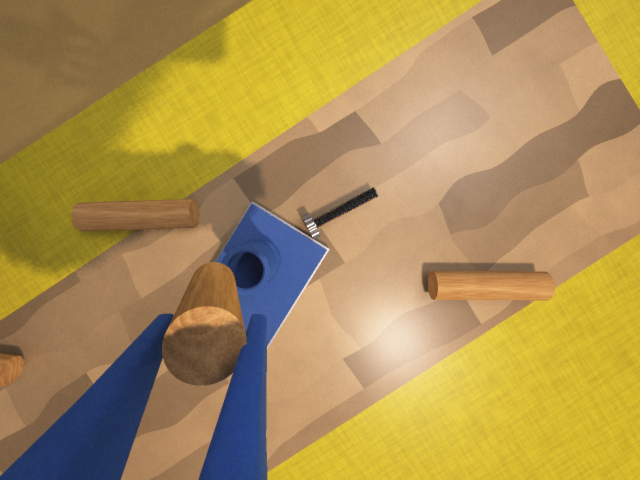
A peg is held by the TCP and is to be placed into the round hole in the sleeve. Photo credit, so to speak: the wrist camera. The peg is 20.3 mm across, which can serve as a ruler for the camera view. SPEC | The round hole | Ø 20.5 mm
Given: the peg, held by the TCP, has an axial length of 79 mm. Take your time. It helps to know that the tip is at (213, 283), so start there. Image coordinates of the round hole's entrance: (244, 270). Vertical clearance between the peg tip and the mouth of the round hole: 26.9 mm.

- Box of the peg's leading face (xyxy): [191, 262, 235, 304]
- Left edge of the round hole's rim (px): (226, 270)
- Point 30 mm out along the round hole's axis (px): (231, 279)
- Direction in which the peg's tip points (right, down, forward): [-0.26, -0.06, 0.96]
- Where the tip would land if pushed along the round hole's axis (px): (227, 274)
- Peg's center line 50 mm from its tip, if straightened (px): (168, 310)
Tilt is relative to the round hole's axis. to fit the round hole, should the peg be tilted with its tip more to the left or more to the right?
right
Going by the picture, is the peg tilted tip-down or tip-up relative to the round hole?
tip-up
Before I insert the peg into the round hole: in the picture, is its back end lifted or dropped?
Dropped
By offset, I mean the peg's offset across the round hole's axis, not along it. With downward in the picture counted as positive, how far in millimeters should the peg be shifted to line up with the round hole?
-2 mm
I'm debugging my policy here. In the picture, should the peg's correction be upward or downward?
Upward
